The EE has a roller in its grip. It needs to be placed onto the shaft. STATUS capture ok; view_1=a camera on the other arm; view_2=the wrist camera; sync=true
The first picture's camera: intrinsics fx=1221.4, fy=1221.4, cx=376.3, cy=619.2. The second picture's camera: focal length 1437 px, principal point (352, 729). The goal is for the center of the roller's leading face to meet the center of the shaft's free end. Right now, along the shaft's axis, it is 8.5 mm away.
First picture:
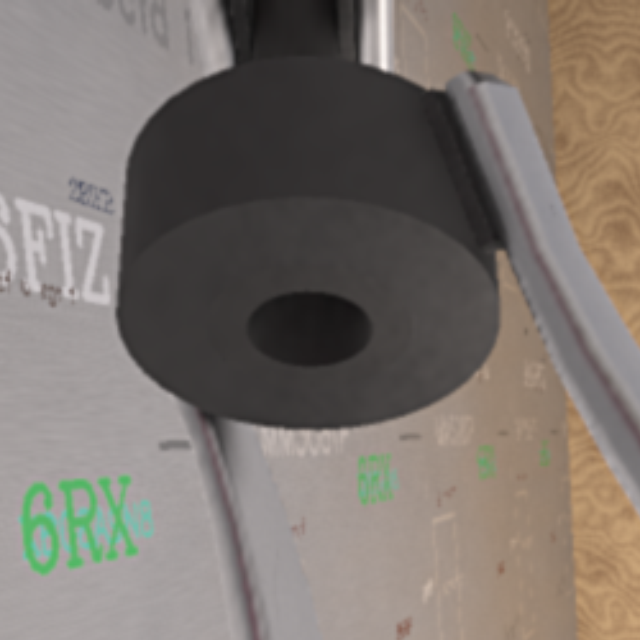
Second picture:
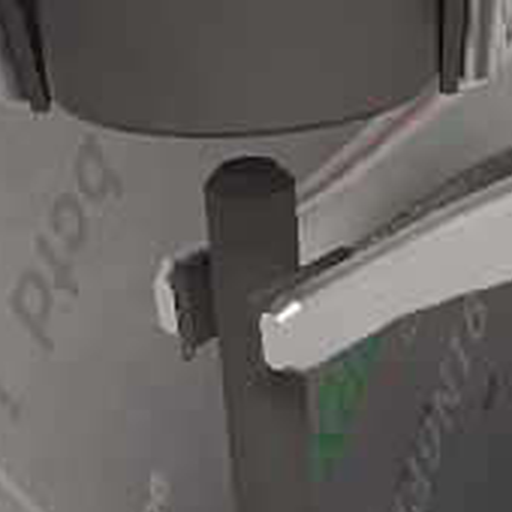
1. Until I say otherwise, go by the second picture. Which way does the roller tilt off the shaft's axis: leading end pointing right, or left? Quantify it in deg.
0.0°

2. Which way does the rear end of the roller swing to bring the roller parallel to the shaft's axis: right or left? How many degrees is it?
0.0°

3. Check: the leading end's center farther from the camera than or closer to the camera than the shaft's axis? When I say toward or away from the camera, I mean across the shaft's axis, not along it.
closer

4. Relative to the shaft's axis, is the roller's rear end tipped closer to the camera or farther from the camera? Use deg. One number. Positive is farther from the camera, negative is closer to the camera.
0.0

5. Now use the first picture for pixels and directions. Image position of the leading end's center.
(309, 196)

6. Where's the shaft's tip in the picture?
(296, 128)

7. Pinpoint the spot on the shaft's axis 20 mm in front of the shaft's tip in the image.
(295, 280)

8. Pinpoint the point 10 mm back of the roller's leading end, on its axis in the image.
(309, 274)

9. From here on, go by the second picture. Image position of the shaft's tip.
(247, 165)

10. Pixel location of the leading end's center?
(244, 82)

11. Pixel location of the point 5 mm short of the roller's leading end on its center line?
(240, 27)

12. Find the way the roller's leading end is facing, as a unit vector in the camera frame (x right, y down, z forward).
[0.03, 0.78, 0.62]

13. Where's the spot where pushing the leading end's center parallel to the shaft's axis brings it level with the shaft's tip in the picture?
(251, 170)

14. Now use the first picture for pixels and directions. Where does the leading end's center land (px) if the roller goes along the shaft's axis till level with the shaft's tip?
(309, 134)
